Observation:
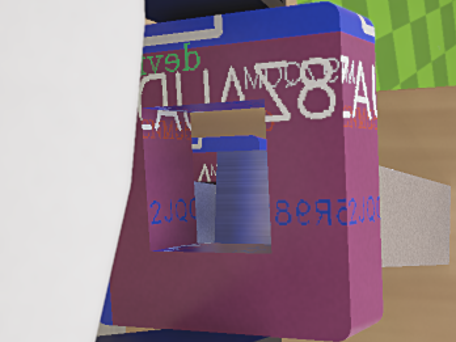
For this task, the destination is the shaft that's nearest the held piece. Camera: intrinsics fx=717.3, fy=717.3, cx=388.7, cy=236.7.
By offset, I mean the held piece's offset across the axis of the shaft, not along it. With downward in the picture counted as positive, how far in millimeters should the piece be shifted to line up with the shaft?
+4.2 mm

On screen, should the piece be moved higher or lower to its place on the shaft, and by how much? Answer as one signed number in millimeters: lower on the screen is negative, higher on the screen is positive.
-4.2 mm

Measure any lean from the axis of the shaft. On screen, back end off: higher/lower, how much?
Lower, 7.0°
